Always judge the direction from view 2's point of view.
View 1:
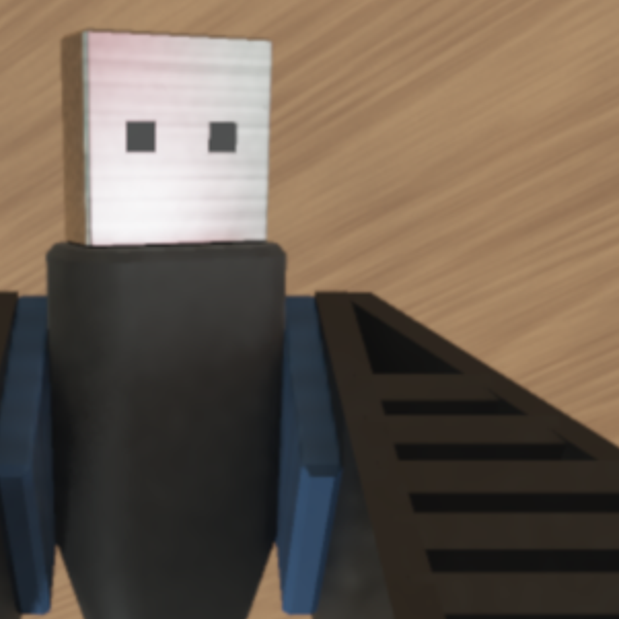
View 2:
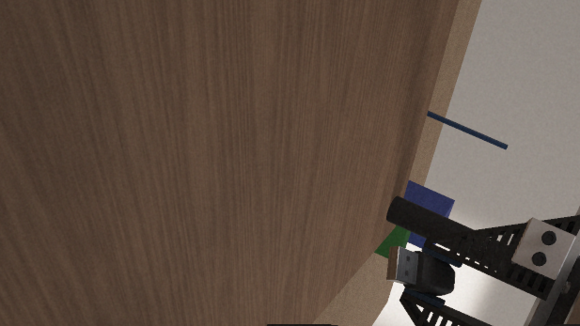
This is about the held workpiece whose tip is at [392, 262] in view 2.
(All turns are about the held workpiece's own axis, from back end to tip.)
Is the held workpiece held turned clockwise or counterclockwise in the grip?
counterclockwise
